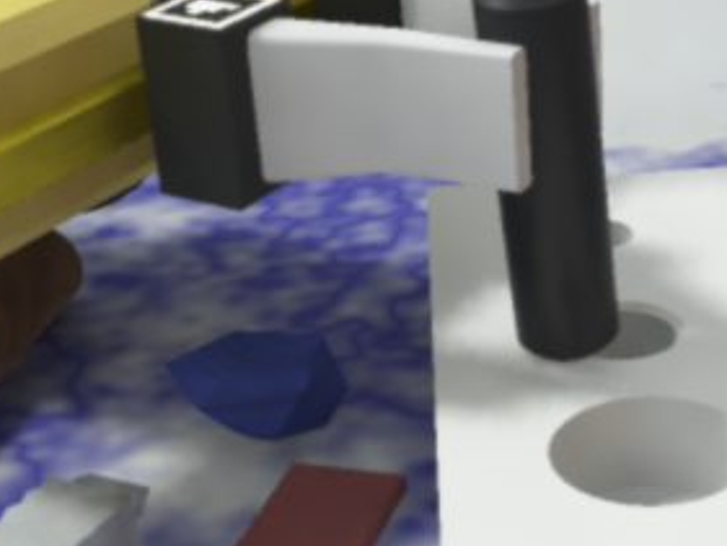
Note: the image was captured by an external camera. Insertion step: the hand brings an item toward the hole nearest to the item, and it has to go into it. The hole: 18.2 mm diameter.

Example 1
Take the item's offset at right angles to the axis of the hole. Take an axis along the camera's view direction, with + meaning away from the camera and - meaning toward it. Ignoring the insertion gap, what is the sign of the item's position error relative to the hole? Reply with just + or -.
-
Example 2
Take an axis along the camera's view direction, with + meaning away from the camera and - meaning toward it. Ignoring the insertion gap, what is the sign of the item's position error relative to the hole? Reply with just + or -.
-
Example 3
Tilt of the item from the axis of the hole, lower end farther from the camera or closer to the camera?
Farther
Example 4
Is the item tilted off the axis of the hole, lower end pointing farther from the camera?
Yes
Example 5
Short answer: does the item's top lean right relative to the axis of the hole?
No
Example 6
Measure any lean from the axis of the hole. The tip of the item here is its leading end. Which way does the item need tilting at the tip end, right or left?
Left
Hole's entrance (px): [622, 329]
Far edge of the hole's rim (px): [620, 304]
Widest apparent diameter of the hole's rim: 108 px
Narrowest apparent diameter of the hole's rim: 51 px
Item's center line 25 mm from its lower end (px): [554, 209]
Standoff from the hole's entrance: 0.9 mm
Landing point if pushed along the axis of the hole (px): [569, 343]
